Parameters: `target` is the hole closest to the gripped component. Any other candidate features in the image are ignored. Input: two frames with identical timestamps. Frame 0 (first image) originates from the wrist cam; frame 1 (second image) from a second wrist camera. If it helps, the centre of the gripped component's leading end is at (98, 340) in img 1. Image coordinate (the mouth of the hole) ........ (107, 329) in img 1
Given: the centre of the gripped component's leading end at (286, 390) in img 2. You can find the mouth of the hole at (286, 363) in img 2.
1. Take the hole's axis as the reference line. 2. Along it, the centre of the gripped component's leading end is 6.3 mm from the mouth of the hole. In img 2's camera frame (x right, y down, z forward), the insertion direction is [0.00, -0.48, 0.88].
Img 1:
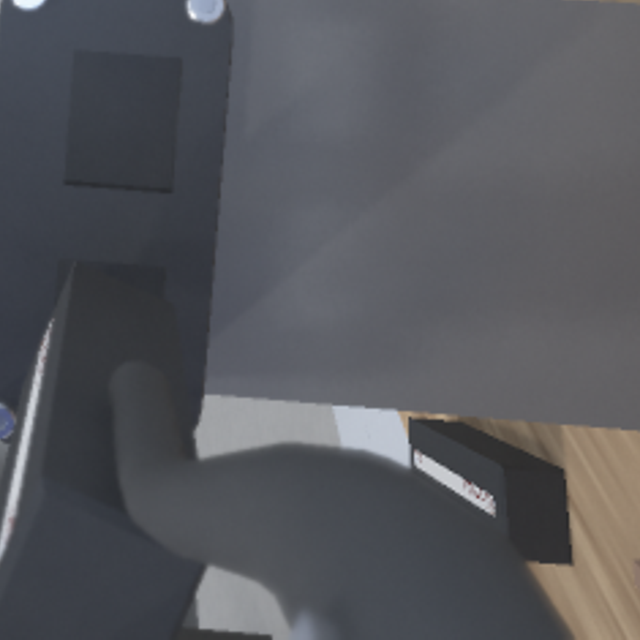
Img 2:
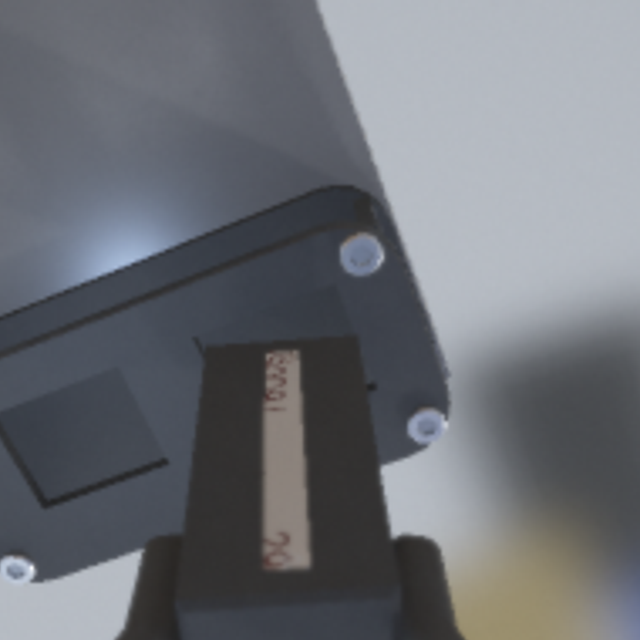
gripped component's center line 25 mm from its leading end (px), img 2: (288, 476)
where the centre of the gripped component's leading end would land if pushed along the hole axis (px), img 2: (286, 374)
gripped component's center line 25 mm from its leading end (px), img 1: (93, 419)

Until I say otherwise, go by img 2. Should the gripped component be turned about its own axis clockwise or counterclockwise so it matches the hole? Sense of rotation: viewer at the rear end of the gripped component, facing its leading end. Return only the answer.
counterclockwise
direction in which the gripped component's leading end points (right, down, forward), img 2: [-0.03, -0.53, 0.84]

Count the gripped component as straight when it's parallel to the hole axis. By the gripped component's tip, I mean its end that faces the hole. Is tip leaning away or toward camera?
toward
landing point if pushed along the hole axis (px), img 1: (97, 325)

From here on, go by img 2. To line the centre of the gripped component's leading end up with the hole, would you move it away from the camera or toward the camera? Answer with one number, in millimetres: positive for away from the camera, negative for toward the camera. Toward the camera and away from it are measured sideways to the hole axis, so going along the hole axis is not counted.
-1.9

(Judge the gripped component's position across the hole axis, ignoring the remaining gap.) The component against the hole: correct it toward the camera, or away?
toward the camera
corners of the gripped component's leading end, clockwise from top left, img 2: (213, 348), (351, 338), (355, 430), (224, 440)
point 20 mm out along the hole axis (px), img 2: (284, 417)

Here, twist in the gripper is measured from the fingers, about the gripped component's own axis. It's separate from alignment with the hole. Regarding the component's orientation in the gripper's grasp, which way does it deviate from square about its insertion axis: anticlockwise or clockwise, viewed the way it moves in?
Anticlockwise

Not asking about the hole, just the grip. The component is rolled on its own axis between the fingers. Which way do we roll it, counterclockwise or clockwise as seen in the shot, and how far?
Clockwise, 4°
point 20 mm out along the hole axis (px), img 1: (113, 385)

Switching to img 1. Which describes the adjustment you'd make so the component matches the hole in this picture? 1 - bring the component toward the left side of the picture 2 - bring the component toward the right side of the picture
2

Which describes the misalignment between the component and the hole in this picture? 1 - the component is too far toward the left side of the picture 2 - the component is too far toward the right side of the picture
1
